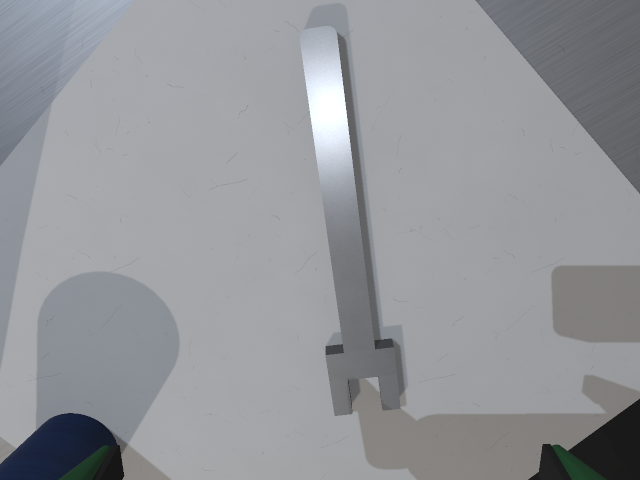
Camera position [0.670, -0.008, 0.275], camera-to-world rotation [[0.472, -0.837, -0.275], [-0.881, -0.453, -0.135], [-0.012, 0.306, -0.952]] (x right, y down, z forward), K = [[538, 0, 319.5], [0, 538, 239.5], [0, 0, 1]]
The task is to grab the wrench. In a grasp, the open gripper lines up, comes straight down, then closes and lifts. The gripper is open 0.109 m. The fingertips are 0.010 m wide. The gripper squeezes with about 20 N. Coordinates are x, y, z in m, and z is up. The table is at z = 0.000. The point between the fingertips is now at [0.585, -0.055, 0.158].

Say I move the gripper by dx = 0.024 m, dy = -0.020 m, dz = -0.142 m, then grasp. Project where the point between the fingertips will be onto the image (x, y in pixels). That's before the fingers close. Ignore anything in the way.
[386, 244]

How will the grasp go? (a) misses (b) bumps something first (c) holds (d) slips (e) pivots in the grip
a
